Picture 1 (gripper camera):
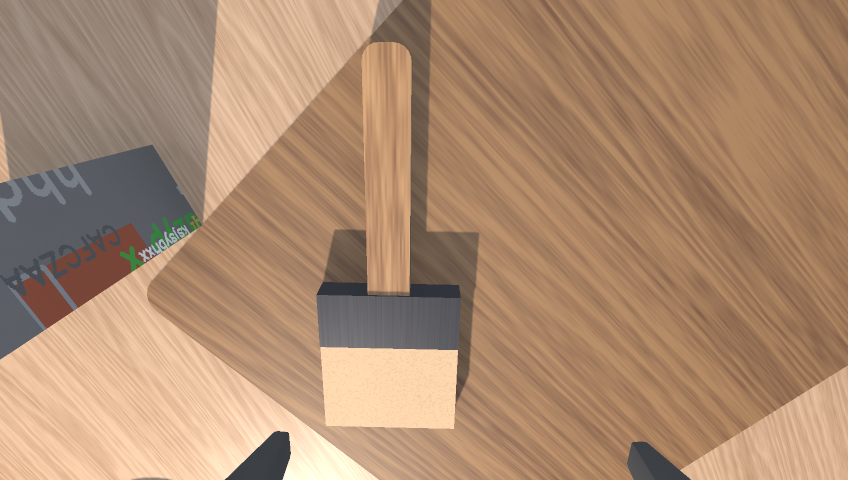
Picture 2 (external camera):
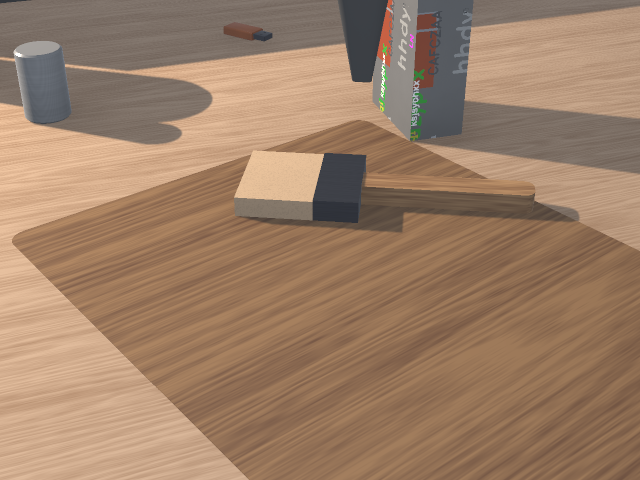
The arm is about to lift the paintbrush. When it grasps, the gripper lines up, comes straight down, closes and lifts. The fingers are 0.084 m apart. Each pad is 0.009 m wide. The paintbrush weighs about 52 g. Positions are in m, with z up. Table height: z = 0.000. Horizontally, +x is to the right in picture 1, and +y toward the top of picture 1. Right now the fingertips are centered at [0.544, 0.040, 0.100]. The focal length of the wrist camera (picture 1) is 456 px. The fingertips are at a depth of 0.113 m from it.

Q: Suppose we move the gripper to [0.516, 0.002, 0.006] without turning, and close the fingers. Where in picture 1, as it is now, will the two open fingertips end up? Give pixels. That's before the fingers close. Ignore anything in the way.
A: [295, 355] and [474, 360]

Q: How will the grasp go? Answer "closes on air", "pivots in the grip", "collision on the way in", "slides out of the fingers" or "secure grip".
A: secure grip
